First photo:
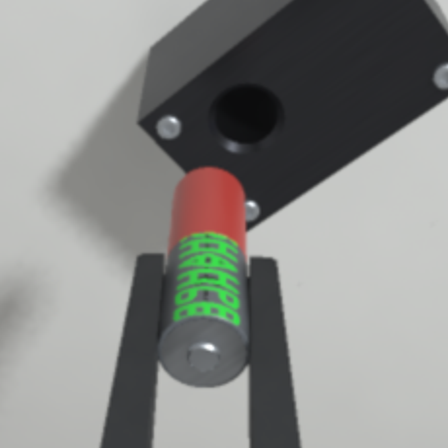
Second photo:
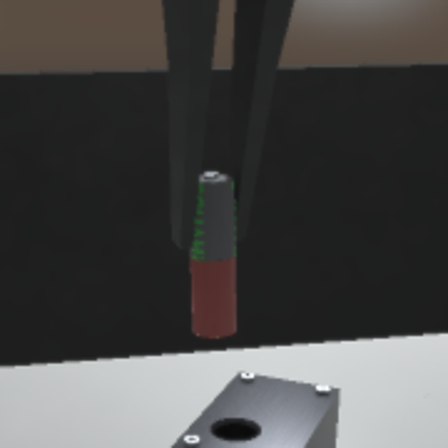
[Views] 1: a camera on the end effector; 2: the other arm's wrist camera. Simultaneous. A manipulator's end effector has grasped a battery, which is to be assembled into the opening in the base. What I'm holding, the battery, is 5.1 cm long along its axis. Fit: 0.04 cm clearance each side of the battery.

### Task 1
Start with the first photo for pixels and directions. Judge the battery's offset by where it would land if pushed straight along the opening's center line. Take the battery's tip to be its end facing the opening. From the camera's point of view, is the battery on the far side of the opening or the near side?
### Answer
The near side

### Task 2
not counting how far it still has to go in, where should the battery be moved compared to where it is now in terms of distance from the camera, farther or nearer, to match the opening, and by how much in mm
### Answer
farther, 1.5 mm

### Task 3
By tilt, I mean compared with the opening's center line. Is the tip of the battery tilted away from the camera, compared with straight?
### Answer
Yes

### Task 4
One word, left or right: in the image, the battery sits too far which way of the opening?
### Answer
left
